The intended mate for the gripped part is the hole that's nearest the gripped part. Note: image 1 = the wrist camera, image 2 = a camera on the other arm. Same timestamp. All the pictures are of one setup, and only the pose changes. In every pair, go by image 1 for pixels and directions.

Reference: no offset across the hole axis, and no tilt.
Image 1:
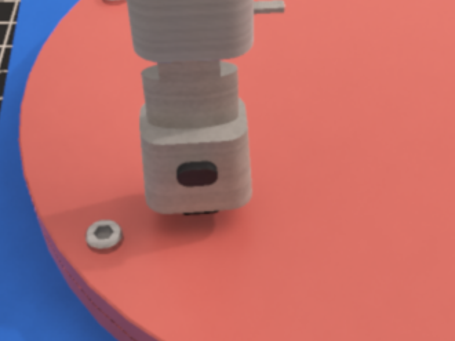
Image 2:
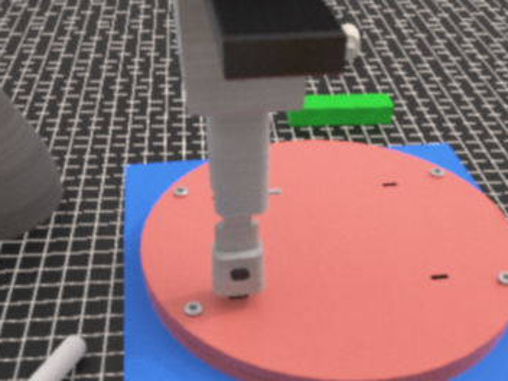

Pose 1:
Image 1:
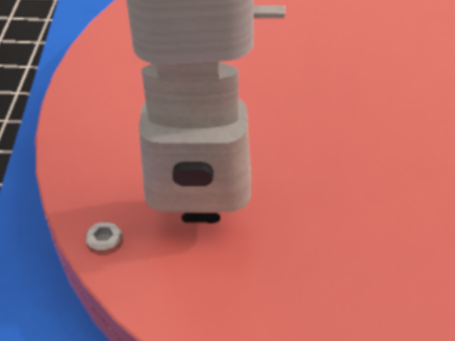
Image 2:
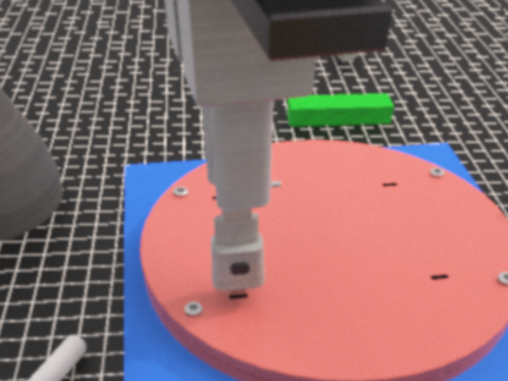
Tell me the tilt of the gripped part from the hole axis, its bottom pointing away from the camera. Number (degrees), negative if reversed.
0.1

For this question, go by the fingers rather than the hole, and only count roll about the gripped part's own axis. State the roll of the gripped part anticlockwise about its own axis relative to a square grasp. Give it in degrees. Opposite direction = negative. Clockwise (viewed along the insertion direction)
-5.8

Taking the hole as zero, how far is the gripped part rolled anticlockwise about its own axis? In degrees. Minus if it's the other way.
0.0

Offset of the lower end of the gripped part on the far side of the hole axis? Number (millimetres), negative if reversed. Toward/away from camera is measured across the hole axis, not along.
-0.1

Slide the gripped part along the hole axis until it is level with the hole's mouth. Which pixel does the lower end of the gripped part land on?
(200, 218)

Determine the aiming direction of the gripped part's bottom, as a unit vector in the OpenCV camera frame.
[-0.01, 0.65, 0.76]

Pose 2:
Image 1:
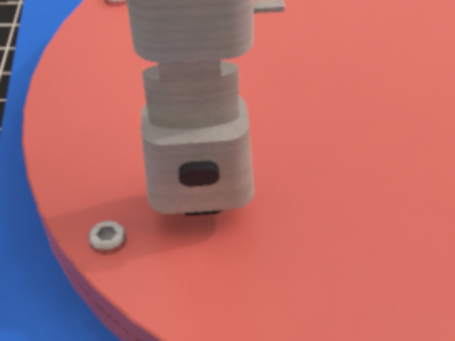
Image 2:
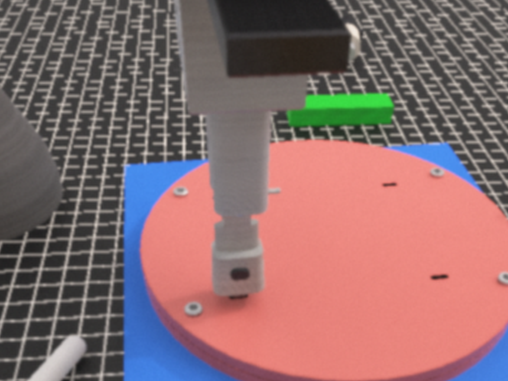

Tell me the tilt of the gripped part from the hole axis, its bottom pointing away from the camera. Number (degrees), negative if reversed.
0.0

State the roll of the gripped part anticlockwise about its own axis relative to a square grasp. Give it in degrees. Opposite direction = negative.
0.0

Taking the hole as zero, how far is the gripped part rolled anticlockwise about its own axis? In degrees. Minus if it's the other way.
0.0

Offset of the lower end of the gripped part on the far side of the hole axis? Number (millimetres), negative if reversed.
-0.1

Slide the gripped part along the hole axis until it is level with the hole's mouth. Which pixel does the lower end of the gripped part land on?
(202, 209)

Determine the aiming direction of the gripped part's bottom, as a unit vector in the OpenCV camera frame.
[0.00, 0.65, 0.76]

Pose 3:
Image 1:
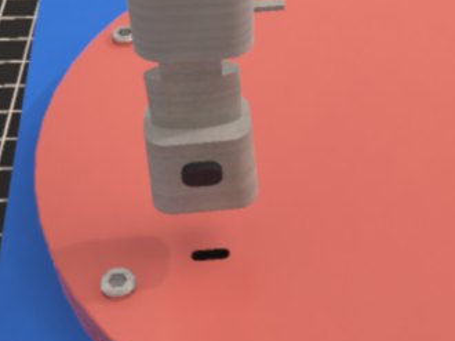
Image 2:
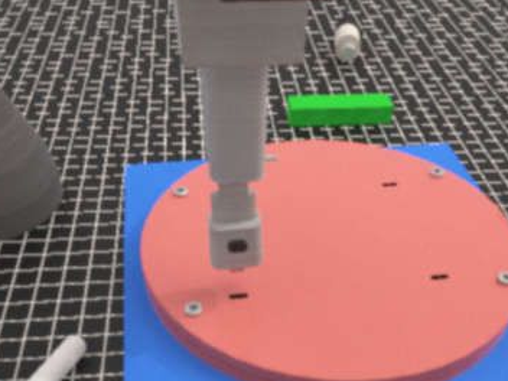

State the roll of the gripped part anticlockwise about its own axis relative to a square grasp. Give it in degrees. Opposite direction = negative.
0.0

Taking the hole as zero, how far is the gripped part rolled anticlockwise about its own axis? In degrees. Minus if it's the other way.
0.0

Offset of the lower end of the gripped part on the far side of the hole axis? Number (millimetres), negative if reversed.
3.5

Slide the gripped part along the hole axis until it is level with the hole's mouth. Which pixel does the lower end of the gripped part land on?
(209, 240)

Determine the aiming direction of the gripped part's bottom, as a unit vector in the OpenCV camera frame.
[0.02, 0.65, 0.76]

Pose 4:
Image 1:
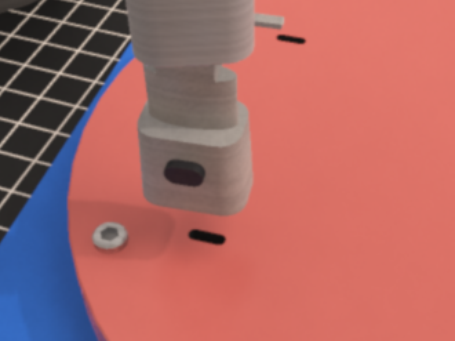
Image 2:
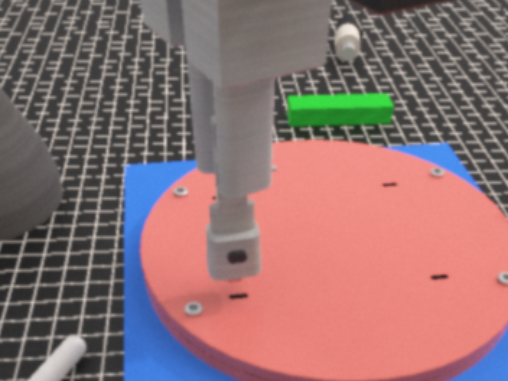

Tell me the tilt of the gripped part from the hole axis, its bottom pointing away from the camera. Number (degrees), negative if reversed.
0.0

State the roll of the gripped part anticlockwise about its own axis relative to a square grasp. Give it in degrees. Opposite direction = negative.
-17.3

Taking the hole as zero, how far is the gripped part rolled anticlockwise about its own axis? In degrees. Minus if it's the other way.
4.0

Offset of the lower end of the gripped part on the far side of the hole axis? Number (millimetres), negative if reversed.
1.2

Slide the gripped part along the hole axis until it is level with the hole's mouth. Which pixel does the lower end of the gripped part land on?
(202, 232)

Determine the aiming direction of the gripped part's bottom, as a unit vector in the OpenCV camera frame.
[-0.01, 0.66, 0.76]
